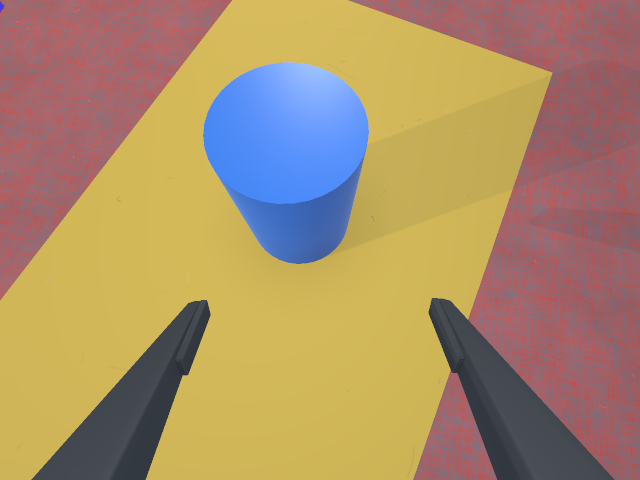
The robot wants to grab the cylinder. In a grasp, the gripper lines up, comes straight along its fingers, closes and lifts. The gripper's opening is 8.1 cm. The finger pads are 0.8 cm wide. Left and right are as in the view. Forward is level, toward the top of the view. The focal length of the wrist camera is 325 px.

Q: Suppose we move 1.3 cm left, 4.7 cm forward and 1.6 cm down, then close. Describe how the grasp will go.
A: It slips out as the fingers close.
